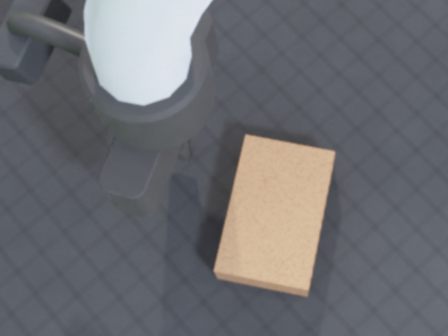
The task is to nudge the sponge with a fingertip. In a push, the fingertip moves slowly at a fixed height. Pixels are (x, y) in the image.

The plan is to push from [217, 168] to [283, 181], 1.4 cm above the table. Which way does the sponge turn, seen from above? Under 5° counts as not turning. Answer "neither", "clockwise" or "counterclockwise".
clockwise
